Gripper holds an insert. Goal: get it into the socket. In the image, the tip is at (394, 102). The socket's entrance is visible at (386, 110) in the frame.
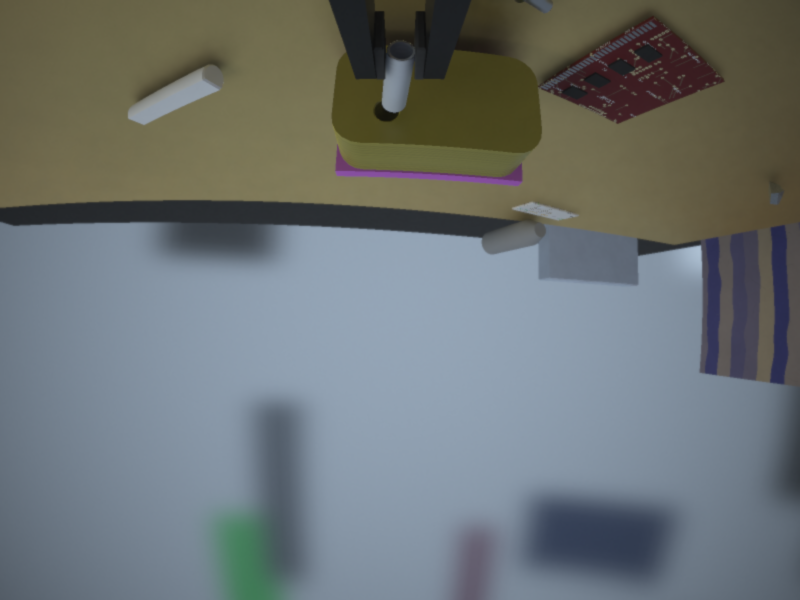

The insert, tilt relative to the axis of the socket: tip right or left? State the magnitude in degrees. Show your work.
Tip at (394, 102)
20 mm back along its center line: (399, 65)
If it were straight, that would be at (395, 67)
The difference has a component of 3.4 px right
At about 3.72 px/mm, that's 3.4 / 3.72 = 0.9 mm
Its tail end leans asin(0.9 / 20) = 3° that way, so its tip points left
Final answer: left, 3°
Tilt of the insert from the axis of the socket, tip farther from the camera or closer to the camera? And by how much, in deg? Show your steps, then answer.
Tip at (394, 102)
20 mm back along its center line: (399, 65)
If it were straight, that would be at (395, 67)
The difference has a component of 2.3 px farther from the camera
At about 2.9 px/mm, that's 2.3 / 2.9 = 0.8 mm
Its tail end leans asin(0.8 / 20) = 2° that way, so its tip points closer to the camera
Final answer: closer, 2°
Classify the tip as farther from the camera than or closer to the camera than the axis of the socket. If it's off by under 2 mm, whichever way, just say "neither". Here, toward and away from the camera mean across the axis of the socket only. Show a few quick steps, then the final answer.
Tip at (394, 102), socket at (386, 110)
Gap along the axis ≈ 4.9 mm
Pushed straight in, it lands at (393, 109)
Its miss has a component of 1.1 px farther from the camera
Scale that way ≈ 2.62 px/mm
Offset = 1.1 / 2.62 = 0.4 mm
Final answer: neither
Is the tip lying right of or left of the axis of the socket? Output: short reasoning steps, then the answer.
Tip at (394, 102), socket at (386, 110)
Gap along the axis ≈ 4.9 mm
Pushed straight in, it lands at (393, 109)
Its miss has a component of 6.9 px right
Scale that way ≈ 3.09 px/mm
Offset = 6.9 / 3.09 = 2.2 mm
Final answer: right
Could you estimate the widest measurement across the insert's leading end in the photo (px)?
24 px
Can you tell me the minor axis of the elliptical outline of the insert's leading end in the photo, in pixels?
20 px
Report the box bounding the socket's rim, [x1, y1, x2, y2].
[374, 100, 399, 121]
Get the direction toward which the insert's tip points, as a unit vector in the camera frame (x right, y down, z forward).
[-0.08, 0.07, 0.99]
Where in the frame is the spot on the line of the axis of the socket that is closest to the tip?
(386, 103)
